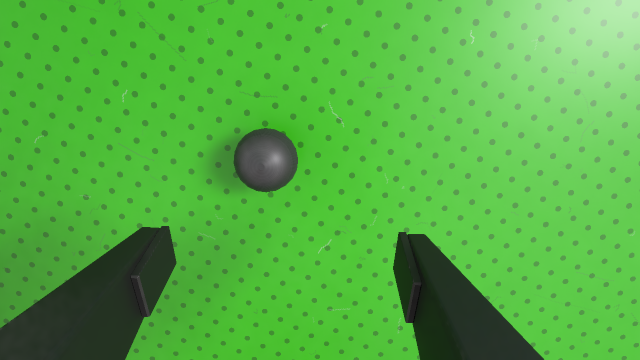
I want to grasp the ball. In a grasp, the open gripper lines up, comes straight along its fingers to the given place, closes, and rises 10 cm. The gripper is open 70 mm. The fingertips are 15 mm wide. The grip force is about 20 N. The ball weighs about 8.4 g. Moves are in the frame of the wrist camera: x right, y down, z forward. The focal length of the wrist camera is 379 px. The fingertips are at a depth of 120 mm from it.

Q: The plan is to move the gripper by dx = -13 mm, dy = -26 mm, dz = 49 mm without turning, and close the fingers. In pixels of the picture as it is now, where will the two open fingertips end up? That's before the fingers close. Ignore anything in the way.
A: (186, 166) and (343, 170)

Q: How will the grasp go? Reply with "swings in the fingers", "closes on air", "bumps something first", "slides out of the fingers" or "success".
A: slides out of the fingers
